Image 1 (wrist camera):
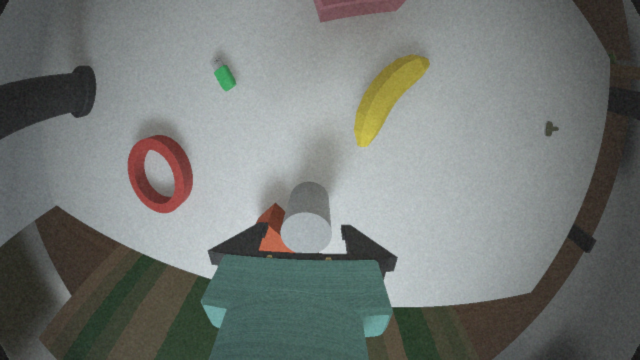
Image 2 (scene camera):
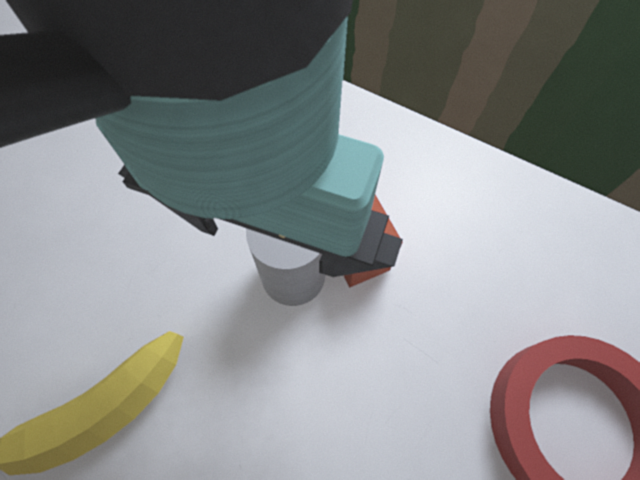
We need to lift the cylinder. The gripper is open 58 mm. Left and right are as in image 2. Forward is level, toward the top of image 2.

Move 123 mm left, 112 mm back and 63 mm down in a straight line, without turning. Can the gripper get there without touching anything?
Yes
